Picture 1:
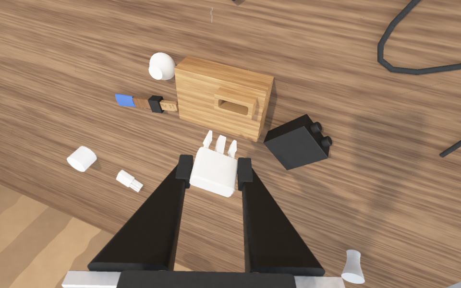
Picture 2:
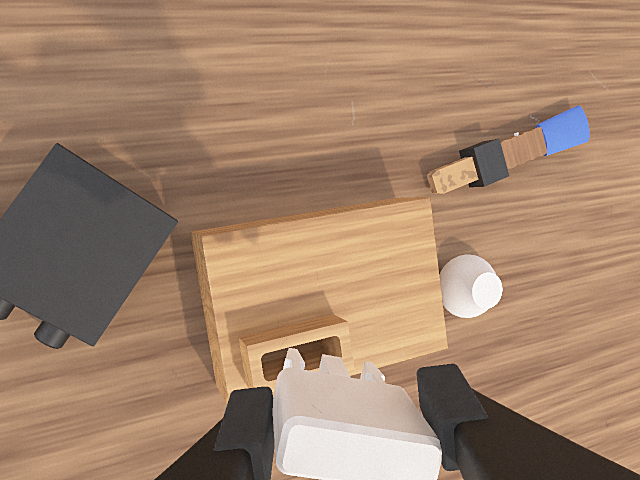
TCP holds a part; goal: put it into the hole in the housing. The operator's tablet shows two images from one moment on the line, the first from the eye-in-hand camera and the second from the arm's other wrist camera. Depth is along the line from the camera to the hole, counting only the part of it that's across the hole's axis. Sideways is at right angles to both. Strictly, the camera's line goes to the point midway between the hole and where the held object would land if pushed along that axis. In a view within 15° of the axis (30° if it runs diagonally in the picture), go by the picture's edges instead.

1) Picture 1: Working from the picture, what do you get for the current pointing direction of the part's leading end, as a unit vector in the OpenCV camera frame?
[0.11, -0.70, 0.71]

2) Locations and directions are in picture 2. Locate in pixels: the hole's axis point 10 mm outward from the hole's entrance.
(315, 367)

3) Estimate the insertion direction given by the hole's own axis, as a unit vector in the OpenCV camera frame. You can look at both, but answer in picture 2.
[-0.35, -0.06, 0.93]

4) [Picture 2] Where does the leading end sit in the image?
(328, 369)

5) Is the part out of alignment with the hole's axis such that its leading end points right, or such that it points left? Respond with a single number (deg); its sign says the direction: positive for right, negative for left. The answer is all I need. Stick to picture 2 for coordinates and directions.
14

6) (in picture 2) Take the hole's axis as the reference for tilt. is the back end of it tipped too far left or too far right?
left

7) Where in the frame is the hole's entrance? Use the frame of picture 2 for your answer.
(302, 358)

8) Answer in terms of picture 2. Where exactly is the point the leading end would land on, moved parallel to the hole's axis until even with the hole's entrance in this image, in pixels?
(290, 340)

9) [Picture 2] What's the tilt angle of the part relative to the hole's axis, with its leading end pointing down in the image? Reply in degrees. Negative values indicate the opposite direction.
-3

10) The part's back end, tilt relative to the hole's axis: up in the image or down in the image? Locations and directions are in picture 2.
down

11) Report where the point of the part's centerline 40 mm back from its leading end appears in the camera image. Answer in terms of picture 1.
(211, 186)

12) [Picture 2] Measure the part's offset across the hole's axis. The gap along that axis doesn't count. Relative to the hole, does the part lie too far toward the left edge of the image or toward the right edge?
It lies too far toward the left edge.

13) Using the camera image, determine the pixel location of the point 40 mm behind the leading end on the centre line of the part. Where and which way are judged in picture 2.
(361, 456)

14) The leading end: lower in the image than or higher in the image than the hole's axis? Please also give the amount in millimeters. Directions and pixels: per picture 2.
higher, 5.5 mm

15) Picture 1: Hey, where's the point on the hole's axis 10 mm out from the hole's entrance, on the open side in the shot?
(228, 115)

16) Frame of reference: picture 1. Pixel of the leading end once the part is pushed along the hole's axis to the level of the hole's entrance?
(235, 114)

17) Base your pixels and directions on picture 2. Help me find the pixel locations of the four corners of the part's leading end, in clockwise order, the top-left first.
(288, 347), (373, 362), (367, 389), (282, 375)

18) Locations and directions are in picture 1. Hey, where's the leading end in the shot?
(221, 138)

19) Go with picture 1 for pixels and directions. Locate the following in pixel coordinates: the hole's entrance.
(232, 107)

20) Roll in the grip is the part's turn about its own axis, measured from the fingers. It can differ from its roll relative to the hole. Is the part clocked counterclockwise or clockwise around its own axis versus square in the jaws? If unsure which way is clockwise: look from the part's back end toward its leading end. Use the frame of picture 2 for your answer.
clockwise

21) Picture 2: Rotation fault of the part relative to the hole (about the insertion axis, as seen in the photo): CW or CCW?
CW
